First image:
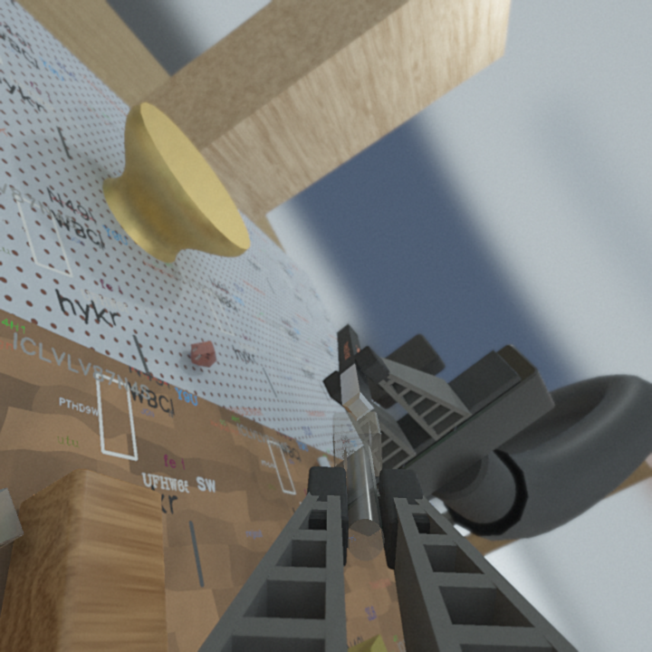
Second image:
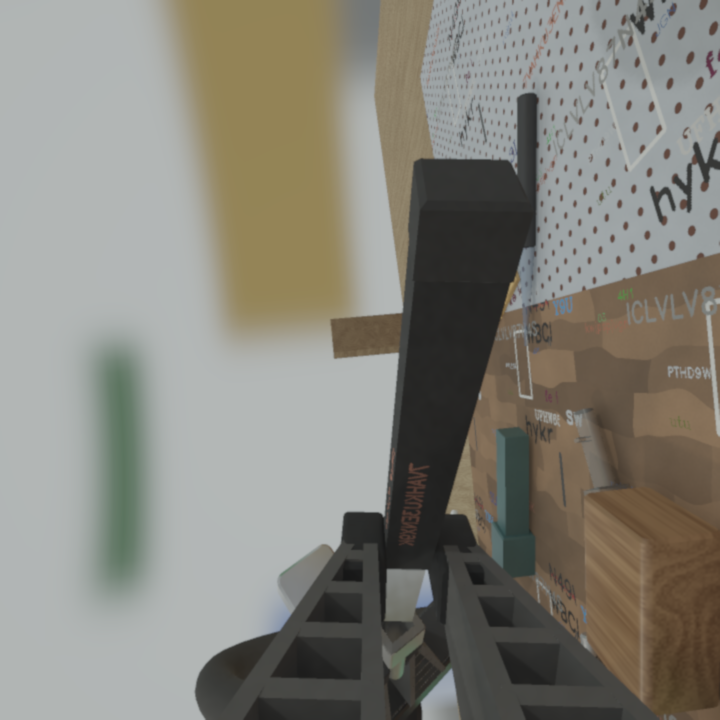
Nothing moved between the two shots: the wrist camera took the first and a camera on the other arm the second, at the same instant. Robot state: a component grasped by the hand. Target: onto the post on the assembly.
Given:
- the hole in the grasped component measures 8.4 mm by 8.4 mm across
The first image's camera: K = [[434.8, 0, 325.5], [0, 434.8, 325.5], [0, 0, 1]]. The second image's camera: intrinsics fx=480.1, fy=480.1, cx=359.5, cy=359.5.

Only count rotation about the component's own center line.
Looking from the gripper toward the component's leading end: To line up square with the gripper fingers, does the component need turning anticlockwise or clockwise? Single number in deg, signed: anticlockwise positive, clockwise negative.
-5

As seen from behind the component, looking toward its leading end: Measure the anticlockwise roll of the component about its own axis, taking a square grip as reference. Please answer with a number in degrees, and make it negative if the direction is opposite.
5
